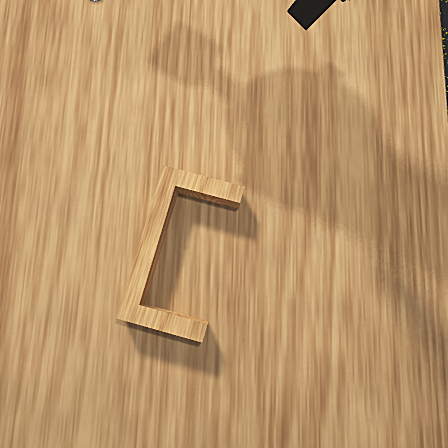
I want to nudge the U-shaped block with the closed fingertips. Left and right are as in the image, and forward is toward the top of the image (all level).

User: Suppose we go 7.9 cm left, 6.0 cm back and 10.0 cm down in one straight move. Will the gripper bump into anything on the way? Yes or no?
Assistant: No
